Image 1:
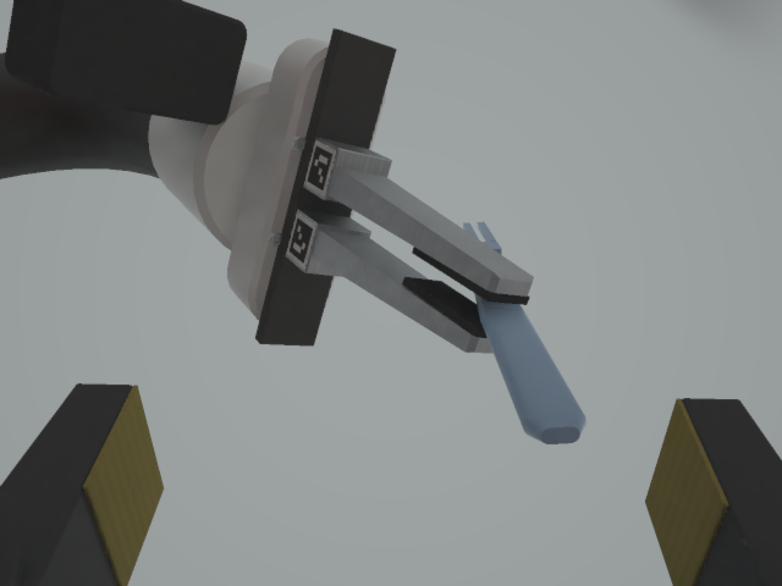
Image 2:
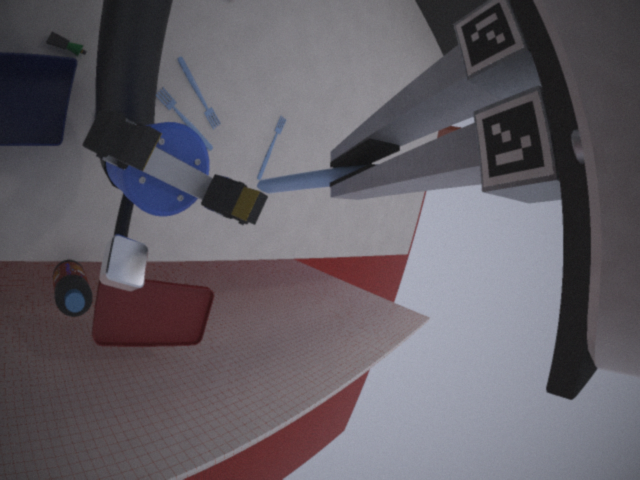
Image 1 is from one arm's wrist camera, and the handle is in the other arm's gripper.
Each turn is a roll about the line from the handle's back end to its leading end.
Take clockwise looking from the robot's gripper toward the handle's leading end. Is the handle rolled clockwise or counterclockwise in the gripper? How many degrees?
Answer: Clockwise, 19°

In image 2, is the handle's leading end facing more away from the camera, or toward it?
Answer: Away
